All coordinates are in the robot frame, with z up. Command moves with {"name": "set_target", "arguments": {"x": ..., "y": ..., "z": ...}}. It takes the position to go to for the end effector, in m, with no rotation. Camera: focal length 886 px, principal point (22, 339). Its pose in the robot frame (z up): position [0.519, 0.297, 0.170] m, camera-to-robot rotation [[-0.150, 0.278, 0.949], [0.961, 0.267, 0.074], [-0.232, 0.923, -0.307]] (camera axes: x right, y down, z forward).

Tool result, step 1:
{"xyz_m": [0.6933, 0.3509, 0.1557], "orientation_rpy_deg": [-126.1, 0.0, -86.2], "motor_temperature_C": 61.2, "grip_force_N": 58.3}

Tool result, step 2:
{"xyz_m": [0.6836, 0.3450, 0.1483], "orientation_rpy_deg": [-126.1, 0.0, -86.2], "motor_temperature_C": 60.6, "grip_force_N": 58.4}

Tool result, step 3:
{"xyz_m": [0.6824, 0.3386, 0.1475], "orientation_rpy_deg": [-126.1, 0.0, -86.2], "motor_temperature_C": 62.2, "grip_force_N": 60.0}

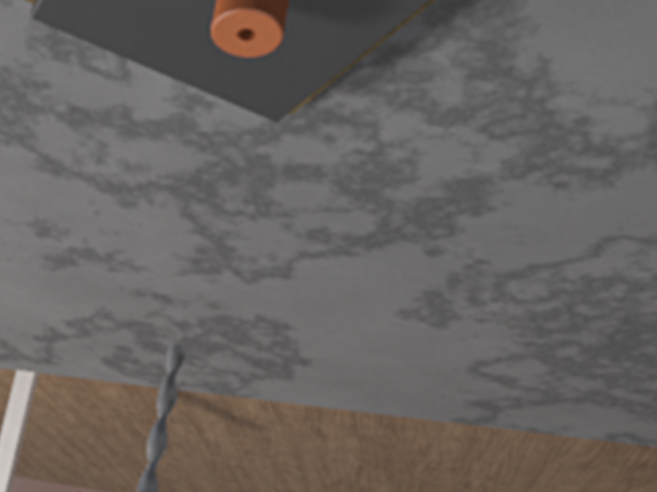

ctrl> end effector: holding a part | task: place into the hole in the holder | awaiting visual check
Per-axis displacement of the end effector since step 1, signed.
[-0.0109, -0.0123, -0.0082]
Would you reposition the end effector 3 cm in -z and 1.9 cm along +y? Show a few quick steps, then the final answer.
Now at [0.6824, 0.3386, 0.1475]
Move by [0.0000, 0.0190, -0.0300]
x: 0.6824 + 0.0000 = 0.6824
y: 0.3386 + 0.0190 = 0.3576
z: 0.1475 - 0.0300 = 0.1175
Answer: {"name": "set_target", "arguments": {"x": 0.6824, "y": 0.3576, "z": 0.1175}}
